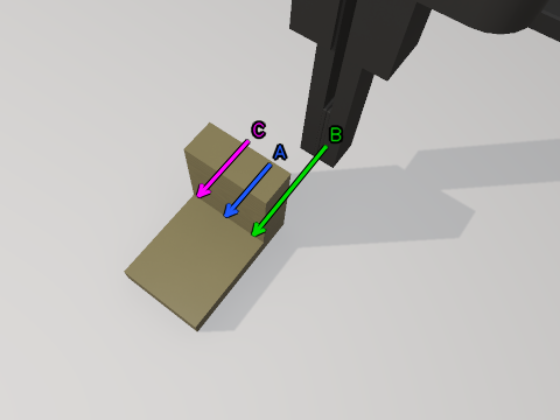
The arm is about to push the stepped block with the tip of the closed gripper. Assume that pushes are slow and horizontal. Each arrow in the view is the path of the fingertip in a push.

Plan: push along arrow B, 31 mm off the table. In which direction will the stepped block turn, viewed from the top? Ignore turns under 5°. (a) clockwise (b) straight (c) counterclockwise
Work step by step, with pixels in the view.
The push goes from [325, 147] to [254, 234].
In the view, it goes mostly down.
The center of mass is at [222, 215]. Projected to the push's height, it's at [221, 203].
The push's line passes right of the center of mass.
Pushing down, right of the center of mass, turns it clockwise.
Answer: a
